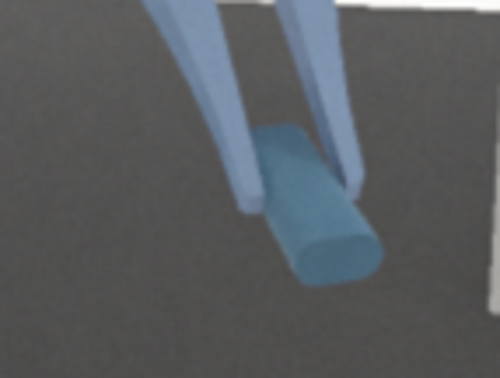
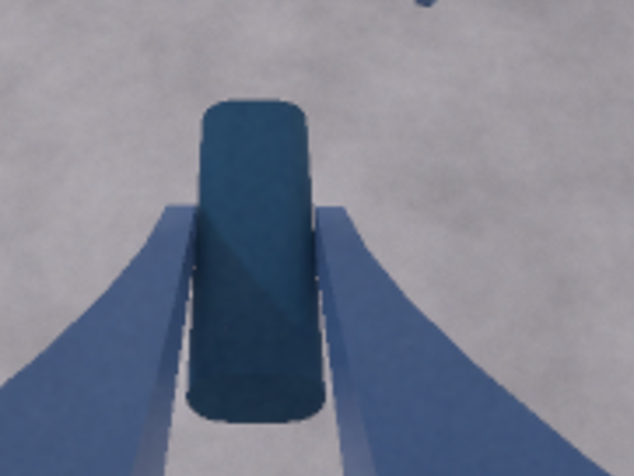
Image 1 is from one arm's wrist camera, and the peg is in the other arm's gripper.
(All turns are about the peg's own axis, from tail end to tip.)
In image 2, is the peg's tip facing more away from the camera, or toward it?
away
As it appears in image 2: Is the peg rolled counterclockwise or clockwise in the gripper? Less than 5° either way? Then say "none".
none
